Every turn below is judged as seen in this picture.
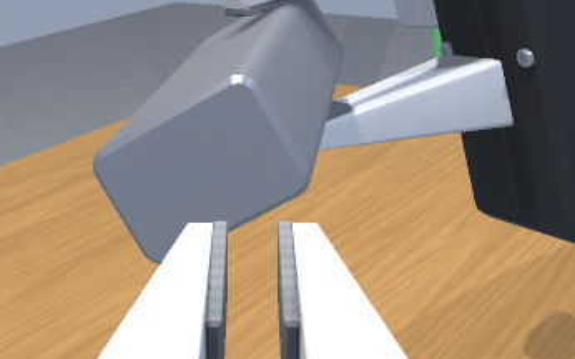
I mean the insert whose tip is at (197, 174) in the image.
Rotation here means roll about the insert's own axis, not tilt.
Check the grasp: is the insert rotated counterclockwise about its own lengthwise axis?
yes
